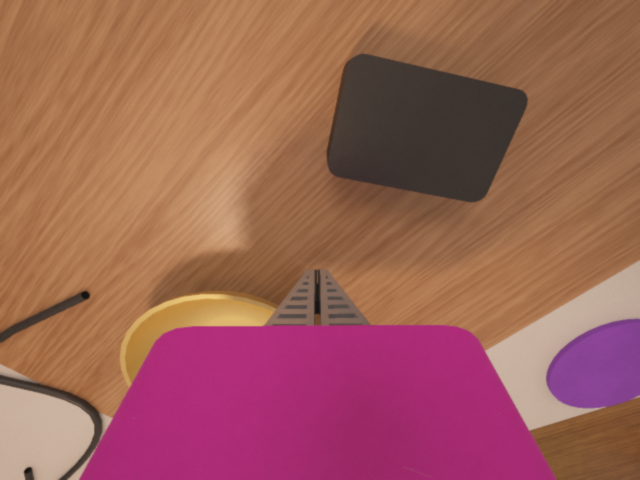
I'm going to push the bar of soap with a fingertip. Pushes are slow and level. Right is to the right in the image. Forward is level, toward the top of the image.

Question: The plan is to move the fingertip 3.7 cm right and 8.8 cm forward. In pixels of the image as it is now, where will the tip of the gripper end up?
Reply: [395, 118]

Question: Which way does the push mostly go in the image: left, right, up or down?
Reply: up

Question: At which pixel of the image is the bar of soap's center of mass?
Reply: [416, 131]

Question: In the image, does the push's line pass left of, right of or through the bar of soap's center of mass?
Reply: Left of it

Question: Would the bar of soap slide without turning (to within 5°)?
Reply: No.

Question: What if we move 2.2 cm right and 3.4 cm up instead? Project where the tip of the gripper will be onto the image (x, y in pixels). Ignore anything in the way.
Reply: [362, 314]

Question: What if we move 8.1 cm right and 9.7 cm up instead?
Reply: [568, 443]
